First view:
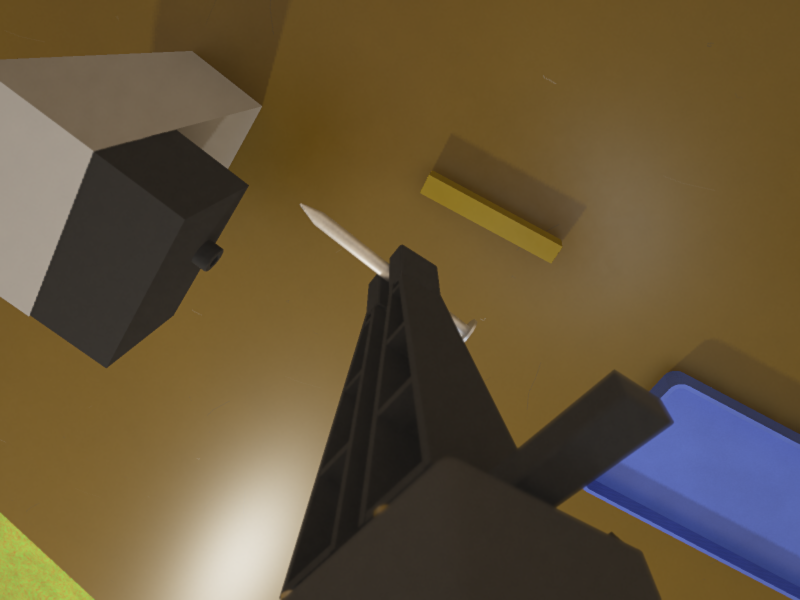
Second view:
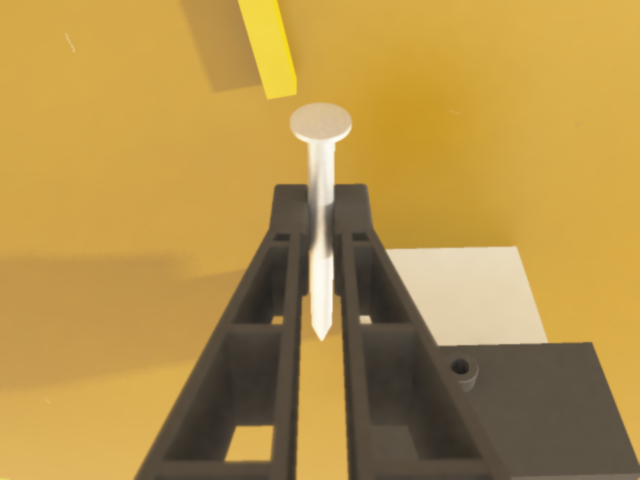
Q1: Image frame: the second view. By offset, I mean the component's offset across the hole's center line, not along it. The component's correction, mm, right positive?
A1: 42.9 mm
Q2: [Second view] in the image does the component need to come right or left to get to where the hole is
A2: right
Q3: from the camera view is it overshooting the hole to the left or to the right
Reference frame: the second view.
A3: to the left
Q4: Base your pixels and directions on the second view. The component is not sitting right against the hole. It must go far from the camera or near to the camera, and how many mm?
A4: Far from the camera, by 9.4 mm.
